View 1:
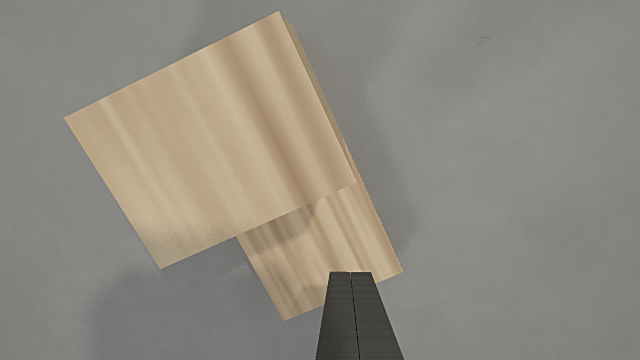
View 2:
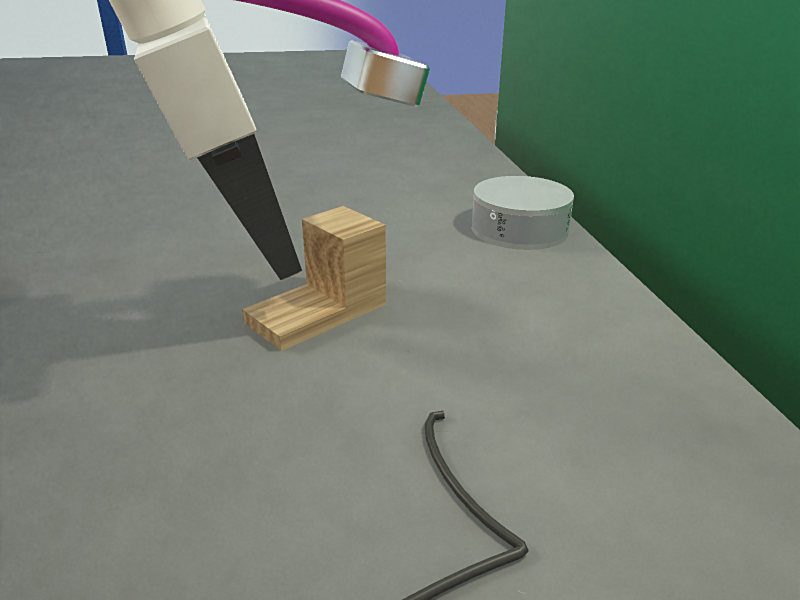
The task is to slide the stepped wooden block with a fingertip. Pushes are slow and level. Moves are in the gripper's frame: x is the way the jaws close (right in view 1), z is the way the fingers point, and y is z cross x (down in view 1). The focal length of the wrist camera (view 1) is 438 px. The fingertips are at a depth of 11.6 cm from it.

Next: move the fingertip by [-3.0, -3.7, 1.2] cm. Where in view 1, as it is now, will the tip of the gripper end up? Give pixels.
[228, 143]

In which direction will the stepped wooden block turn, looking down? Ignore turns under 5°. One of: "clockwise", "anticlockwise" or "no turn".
no turn

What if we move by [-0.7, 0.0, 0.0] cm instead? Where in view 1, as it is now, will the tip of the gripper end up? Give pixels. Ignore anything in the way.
[322, 287]

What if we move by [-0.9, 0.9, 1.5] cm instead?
[314, 266]

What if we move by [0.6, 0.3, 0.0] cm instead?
[371, 294]

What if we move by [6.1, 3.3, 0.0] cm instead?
[540, 358]

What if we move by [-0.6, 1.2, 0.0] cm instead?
[326, 316]

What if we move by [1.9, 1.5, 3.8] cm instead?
[393, 231]
